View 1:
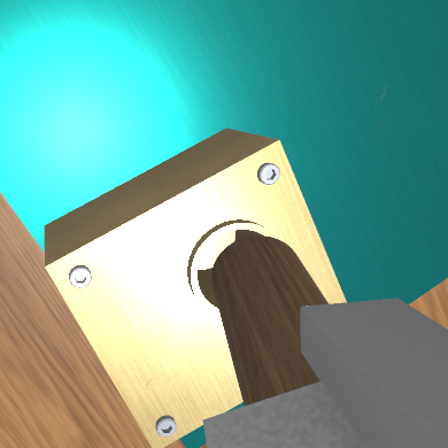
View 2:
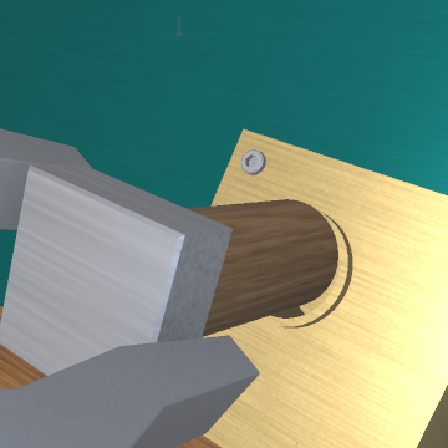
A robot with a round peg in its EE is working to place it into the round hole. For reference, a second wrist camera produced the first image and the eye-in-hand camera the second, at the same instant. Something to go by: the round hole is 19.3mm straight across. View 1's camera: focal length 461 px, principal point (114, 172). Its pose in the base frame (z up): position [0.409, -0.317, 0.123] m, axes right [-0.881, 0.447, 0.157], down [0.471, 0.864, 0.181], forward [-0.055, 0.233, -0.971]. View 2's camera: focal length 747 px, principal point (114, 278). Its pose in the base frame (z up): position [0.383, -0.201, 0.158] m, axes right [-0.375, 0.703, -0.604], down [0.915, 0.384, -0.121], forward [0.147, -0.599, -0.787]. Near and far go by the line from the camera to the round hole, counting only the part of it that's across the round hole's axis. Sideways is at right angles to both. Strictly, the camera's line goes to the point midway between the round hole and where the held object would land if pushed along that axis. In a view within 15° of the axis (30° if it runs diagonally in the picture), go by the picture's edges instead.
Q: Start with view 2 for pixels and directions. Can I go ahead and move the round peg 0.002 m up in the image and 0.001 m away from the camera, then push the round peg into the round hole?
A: Not yet. That move goes the wrong way. Tilt the round peg's rear end 15° up in the image, pivoting on its tip. Move the round peg 0.002 m down in the image and 0.001 m away from the camera. Then guide it straight in.
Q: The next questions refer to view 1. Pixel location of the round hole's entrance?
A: (239, 271)
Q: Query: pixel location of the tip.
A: (256, 275)
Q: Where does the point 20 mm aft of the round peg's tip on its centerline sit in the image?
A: (283, 336)
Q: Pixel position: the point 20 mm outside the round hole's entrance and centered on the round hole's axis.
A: (285, 314)
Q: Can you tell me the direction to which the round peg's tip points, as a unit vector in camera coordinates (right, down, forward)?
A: [0.05, -0.32, 0.95]
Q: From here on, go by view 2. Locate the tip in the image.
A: (287, 253)
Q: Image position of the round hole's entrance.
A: (287, 265)
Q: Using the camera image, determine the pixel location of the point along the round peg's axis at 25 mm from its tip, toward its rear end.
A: (208, 269)
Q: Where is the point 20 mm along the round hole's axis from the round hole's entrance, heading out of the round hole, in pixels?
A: (235, 248)
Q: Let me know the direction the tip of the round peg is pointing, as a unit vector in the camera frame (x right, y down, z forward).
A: [0.66, -0.12, 0.74]
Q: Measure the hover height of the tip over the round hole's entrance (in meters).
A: 0.004
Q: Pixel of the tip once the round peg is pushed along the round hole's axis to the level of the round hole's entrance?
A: (295, 256)
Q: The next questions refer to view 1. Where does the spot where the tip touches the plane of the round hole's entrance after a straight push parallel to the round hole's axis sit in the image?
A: (248, 269)
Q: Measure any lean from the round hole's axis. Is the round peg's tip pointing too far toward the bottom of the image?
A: No
